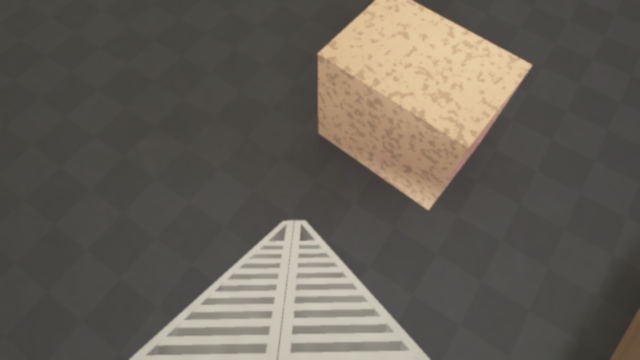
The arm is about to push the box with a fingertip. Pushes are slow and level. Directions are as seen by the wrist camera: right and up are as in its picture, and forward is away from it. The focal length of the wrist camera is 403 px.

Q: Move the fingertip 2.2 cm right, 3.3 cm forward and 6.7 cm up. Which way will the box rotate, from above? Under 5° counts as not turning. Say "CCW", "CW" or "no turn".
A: CW

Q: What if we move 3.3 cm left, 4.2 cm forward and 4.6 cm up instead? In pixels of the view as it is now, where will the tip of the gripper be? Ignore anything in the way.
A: [229, 119]

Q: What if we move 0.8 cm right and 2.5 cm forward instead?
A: [318, 222]
